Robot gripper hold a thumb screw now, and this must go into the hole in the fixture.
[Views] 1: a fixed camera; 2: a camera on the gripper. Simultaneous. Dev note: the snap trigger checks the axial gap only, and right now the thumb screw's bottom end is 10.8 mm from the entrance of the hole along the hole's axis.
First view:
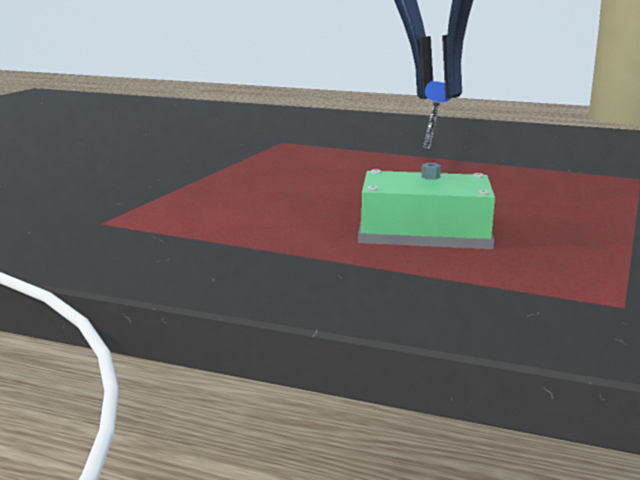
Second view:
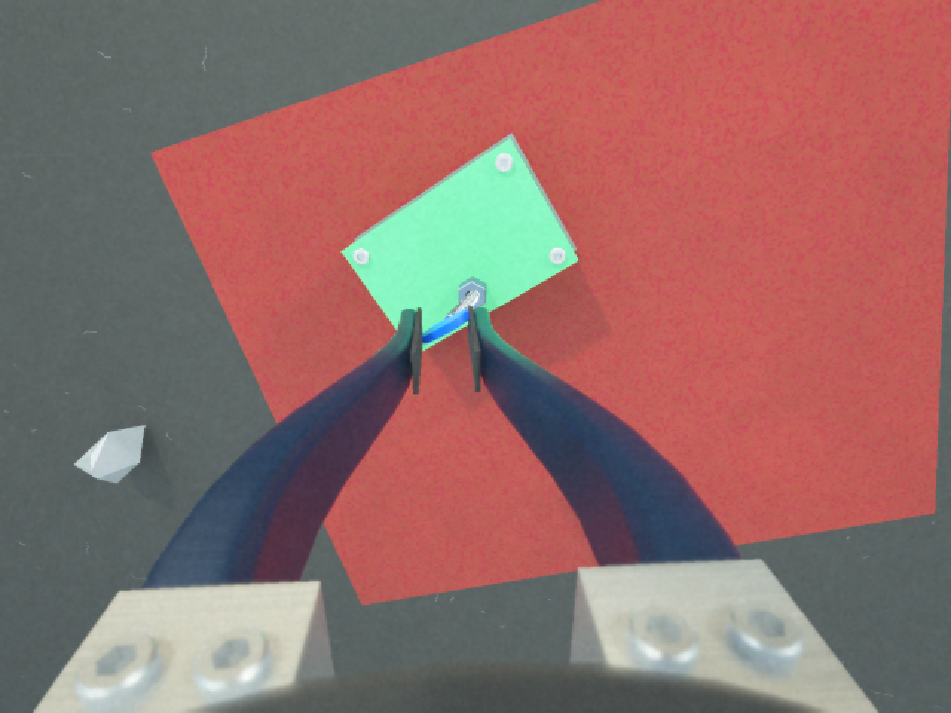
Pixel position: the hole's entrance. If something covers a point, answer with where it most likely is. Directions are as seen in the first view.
(431, 164)
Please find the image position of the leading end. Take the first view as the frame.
(426, 147)
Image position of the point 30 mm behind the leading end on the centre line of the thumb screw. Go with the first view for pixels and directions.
(437, 96)
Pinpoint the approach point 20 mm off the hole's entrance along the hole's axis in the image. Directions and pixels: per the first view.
(433, 130)
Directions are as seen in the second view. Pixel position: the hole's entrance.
(471, 296)
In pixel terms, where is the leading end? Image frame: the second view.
(474, 295)
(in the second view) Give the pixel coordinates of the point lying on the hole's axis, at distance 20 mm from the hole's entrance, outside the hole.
(467, 313)
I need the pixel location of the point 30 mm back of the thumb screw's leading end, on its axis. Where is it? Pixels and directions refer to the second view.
(448, 323)
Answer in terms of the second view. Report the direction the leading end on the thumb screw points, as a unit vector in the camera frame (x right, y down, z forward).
[0.25, -0.37, 0.90]
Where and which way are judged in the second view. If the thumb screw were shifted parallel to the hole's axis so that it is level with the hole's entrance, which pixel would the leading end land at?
(476, 287)
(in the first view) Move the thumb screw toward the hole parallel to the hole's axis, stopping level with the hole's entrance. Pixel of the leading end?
(425, 165)
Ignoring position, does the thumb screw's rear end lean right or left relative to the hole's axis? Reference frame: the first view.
right
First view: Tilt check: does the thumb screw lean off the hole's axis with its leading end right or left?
left
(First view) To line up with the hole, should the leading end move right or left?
right
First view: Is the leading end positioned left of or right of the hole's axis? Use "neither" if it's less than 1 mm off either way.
left
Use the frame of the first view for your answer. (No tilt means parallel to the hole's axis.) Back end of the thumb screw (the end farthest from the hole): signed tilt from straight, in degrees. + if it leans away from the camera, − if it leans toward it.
-5°
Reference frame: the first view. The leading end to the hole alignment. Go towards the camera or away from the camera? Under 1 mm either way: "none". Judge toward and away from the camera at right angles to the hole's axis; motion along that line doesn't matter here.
away
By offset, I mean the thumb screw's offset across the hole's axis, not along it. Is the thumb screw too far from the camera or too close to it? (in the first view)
Too close to the camera, by 2.0 mm.
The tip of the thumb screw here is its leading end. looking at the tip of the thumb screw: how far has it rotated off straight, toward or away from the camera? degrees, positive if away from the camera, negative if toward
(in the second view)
-3°
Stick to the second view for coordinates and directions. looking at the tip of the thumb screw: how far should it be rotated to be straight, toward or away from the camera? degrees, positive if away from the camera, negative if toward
+3°
